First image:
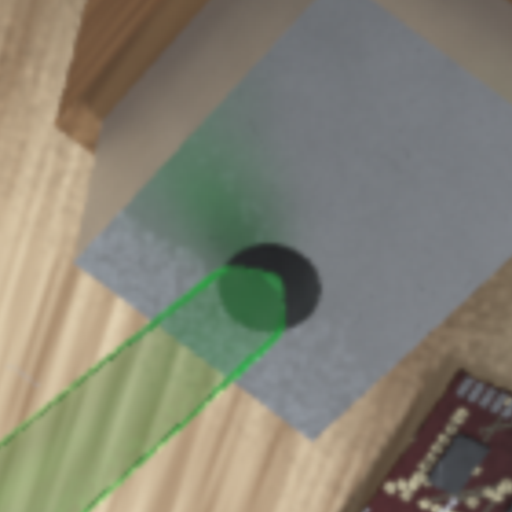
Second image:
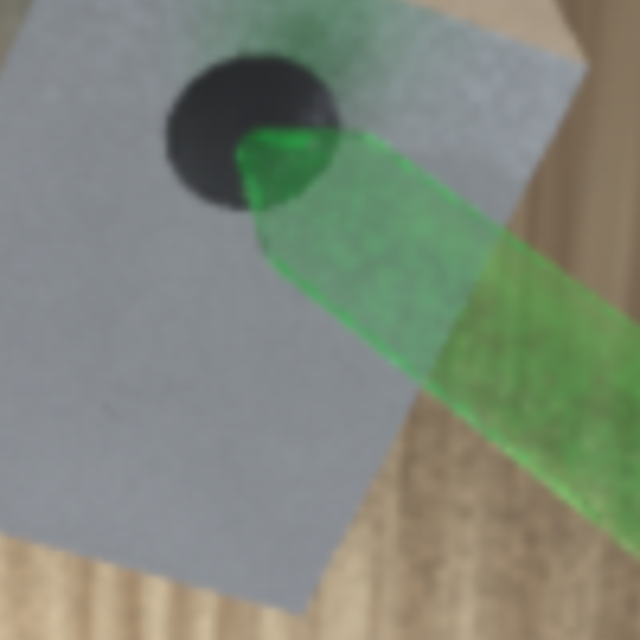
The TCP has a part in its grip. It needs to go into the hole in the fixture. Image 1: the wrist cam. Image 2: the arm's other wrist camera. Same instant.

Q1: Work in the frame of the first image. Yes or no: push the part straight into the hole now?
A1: No. Swing the part's rear end 21.0° right and 5.6° to the far side, pivoting on its tip. Shift the part 0.9 mm to the far side. Then guide it straight in.
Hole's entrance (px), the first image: (269, 288)
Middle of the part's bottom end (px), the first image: (271, 283)
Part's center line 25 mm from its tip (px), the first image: (182, 359)
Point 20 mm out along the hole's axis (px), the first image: (268, 371)
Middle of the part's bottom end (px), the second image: (254, 149)
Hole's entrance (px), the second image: (253, 133)
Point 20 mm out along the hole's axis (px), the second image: (302, 281)
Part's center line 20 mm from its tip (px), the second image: (421, 275)
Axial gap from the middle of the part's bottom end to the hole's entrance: 0.6 mm
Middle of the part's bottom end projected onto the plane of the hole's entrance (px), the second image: (253, 145)
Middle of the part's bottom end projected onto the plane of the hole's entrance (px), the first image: (271, 281)

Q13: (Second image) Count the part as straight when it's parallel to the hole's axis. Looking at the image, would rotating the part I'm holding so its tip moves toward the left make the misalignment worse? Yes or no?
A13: Yes

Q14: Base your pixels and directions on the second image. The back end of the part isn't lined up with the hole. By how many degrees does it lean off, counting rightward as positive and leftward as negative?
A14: +21.0°
